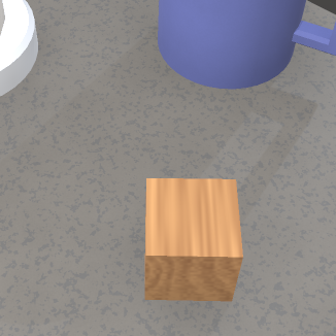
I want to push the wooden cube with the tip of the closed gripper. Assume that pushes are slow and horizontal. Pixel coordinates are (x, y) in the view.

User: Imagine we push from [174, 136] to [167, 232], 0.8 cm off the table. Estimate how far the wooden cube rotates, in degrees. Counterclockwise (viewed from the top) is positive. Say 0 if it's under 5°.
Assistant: 8
